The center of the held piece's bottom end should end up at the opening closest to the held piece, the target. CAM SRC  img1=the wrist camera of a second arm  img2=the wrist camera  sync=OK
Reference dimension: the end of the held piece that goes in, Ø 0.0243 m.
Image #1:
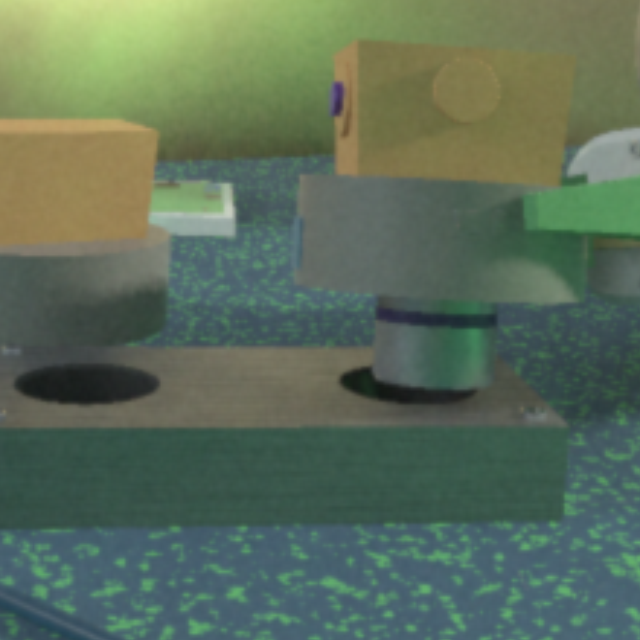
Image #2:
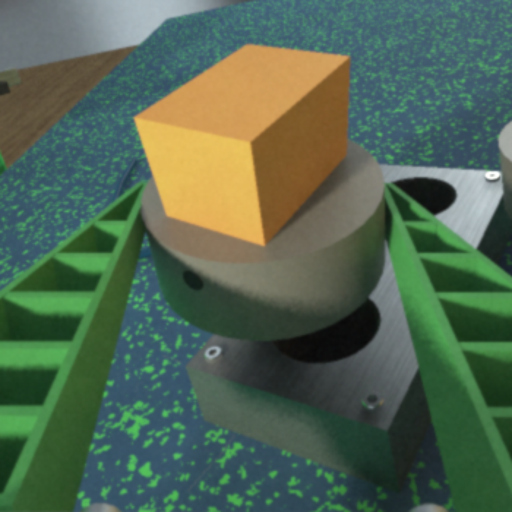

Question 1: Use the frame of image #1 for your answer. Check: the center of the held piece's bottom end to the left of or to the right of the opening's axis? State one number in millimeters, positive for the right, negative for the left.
5.1

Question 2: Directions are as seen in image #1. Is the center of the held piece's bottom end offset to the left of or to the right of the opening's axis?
Right

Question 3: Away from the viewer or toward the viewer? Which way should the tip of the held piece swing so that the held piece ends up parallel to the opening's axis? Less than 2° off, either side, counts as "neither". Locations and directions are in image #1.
Away

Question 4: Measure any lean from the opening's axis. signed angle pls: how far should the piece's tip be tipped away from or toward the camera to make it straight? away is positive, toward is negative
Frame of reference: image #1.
+9°

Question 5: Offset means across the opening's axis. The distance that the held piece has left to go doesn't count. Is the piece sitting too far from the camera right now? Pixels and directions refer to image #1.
No

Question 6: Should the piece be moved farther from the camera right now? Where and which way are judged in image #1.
Yes

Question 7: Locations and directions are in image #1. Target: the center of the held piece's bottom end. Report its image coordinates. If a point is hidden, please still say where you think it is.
x=433, y=380

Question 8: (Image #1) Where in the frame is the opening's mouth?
x=407, y=383

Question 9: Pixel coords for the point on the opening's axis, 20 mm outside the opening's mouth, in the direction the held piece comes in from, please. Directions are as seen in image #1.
x=413, y=290

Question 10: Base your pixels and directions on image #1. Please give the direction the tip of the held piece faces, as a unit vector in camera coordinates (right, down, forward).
[-0.05, 1.00, -0.03]

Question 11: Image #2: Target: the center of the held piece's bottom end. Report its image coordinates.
x=277, y=306

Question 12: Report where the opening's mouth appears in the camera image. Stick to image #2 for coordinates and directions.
x=325, y=323

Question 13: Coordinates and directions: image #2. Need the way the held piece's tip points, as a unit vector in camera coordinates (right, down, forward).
[0.11, 0.87, 0.49]

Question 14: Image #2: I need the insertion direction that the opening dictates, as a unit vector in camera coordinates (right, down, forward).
[0.22, 0.90, 0.38]

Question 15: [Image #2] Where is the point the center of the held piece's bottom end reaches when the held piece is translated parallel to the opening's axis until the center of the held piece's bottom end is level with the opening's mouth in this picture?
x=280, y=318

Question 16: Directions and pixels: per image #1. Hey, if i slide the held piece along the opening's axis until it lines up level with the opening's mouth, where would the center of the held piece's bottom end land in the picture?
x=431, y=402

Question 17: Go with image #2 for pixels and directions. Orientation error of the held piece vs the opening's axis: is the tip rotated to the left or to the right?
Left

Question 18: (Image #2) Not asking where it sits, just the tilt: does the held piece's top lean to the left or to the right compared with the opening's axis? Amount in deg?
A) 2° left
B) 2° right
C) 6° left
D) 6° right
D
